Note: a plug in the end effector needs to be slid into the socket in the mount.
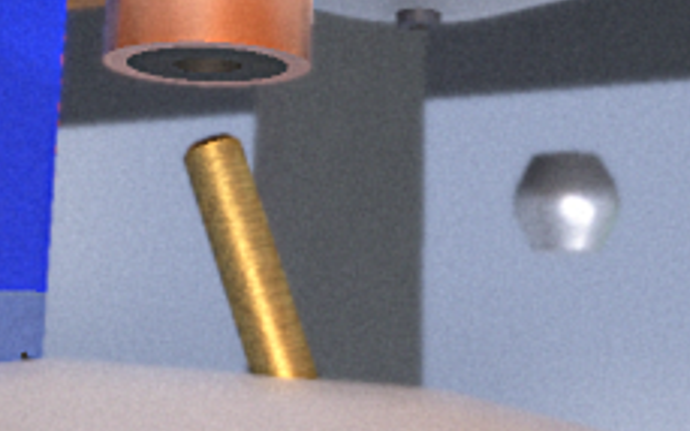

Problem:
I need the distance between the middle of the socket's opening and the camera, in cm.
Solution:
10.5 cm

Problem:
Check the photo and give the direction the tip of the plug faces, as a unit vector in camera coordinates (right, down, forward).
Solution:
[-0.34, -0.91, 0.24]

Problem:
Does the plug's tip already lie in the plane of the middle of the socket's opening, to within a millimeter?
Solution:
no

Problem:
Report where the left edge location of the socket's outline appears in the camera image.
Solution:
(172, 63)

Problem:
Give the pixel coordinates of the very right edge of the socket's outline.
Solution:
(242, 66)

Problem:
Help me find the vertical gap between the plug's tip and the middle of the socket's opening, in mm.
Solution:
4.7

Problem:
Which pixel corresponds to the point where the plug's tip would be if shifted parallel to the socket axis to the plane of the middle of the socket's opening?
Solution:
(211, 70)

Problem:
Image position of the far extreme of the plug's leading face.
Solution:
(209, 145)

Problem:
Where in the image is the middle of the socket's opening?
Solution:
(208, 64)

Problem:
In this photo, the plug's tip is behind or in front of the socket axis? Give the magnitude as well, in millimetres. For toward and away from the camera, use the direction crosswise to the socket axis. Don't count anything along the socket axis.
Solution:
1.8 mm behind

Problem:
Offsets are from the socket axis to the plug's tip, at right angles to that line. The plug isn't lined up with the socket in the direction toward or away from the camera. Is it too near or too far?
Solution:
Too far

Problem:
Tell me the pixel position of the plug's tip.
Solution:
(208, 140)

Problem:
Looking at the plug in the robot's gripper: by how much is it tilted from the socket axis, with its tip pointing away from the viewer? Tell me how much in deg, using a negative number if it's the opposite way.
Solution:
4

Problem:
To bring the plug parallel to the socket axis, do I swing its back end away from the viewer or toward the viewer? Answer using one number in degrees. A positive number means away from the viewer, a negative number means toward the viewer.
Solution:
4
